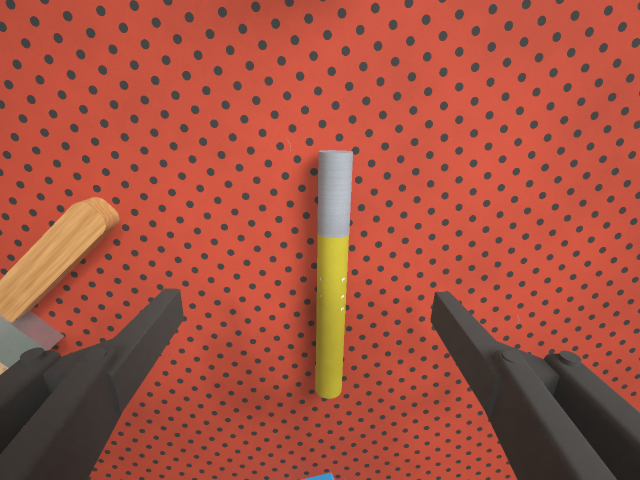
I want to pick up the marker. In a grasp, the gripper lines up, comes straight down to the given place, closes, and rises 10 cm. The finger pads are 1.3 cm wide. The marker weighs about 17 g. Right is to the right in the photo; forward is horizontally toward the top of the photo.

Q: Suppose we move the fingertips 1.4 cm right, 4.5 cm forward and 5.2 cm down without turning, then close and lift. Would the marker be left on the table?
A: No.

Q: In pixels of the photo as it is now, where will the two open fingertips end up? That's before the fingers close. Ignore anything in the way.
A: (238, 163) and (433, 167)

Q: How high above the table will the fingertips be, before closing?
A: 0.8 cm

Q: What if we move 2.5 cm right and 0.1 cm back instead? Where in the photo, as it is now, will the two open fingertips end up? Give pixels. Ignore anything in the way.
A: (251, 305) and (498, 308)

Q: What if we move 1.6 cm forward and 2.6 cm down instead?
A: (199, 239) and (416, 243)

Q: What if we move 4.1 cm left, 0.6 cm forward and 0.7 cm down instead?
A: (78, 282) and (324, 285)

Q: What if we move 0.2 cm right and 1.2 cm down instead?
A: (199, 289) and (428, 292)
